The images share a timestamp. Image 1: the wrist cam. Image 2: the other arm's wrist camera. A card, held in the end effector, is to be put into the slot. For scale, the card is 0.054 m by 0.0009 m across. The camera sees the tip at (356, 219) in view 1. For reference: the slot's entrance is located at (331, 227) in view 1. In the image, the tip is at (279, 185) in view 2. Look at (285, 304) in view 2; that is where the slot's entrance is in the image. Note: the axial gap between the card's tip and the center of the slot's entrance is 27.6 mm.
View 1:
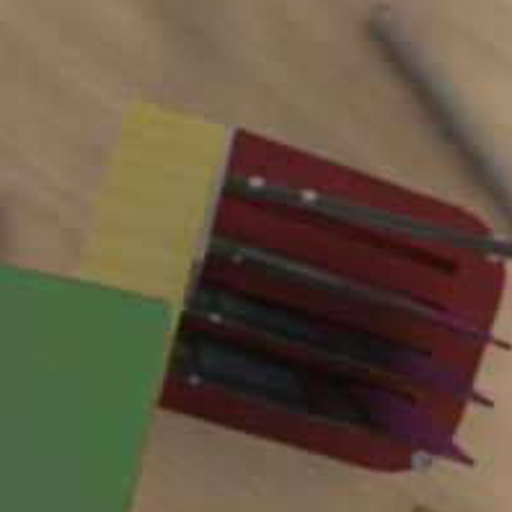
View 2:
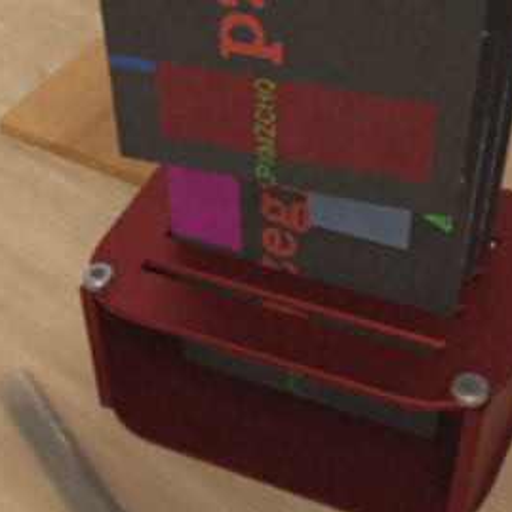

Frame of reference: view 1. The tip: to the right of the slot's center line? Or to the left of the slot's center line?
Right
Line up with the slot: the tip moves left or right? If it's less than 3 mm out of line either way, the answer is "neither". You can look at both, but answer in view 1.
neither
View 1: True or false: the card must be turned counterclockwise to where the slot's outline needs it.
False
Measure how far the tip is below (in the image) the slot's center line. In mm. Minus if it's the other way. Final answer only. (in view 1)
-2.3
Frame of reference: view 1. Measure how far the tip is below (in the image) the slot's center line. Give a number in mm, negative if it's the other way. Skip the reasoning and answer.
-2.3
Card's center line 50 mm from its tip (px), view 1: (416, 229)
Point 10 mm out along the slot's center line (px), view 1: (338, 228)
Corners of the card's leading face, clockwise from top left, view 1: (214, 181), (491, 250), (490, 255), (213, 186)
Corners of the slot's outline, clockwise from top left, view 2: (148, 259), (442, 344), (437, 354), (142, 267)
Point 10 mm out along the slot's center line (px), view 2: (285, 261)
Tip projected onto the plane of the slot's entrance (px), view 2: (280, 313)
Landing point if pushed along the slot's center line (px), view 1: (334, 215)
